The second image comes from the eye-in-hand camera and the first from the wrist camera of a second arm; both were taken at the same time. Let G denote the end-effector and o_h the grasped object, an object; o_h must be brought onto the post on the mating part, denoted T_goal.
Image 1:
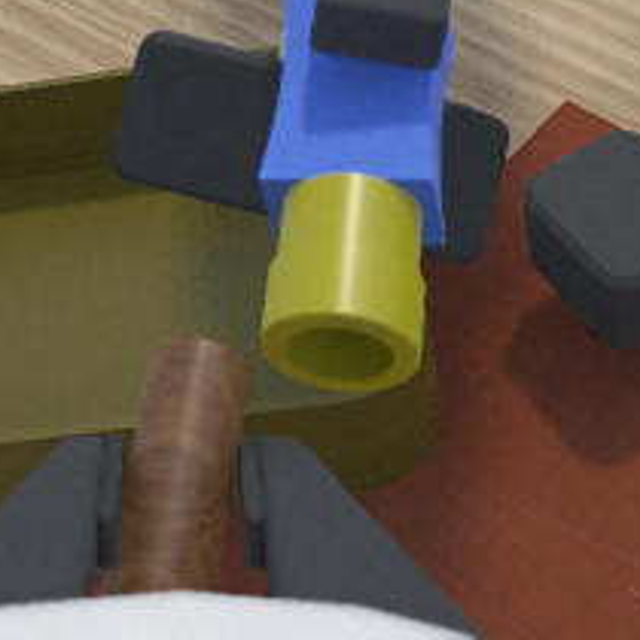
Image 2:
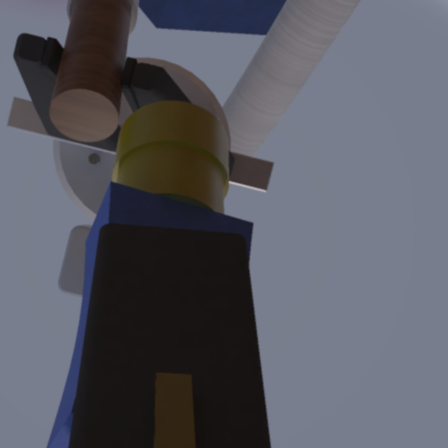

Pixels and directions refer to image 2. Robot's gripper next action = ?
Tilt the object's rear end 2° to the right, pivoting on its leading end. Shift the object 15.4 mm to the left. Then push it straight on.
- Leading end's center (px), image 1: [339, 354]
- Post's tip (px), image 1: [201, 361]
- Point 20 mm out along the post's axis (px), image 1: [230, 212]
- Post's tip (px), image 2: [84, 116]
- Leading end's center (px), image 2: [173, 143]
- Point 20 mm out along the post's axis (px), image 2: [68, 207]
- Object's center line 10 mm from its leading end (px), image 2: [170, 186]
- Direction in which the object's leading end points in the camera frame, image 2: [0.05, -0.77, 0.64]
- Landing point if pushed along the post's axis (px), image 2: [173, 129]
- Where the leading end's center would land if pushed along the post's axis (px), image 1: [335, 383]
